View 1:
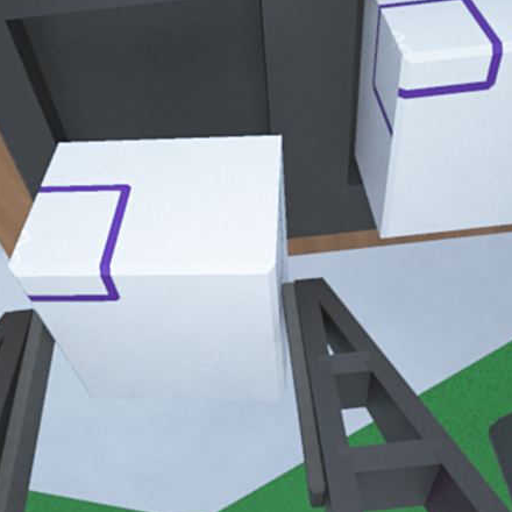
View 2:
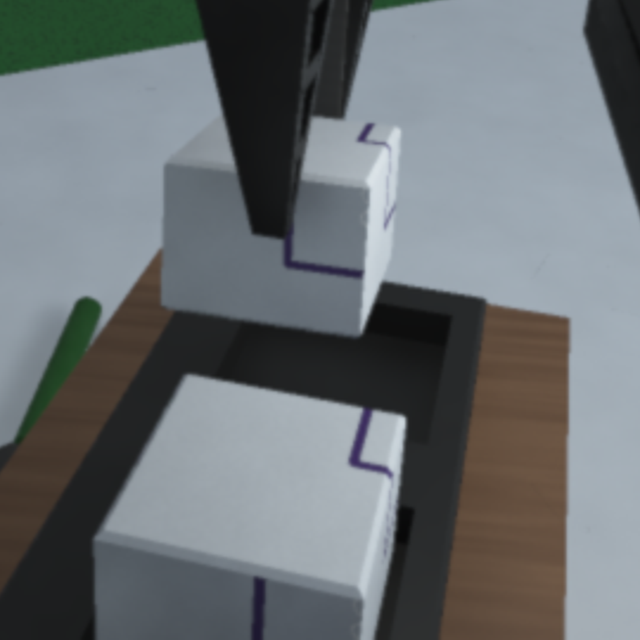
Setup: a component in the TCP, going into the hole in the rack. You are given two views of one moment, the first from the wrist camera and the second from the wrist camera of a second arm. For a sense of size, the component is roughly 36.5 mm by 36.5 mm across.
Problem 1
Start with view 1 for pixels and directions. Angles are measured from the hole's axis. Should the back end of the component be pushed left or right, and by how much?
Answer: Right, 7°
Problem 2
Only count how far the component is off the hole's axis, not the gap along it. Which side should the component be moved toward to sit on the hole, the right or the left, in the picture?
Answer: left
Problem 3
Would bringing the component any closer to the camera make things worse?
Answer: No
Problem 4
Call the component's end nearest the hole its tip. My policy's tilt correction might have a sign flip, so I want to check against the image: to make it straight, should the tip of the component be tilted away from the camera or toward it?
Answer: The tip should be tilted away from the camera.
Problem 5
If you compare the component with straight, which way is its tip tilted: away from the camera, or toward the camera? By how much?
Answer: Toward the camera, 3 degrees
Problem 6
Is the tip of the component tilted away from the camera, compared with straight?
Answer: No
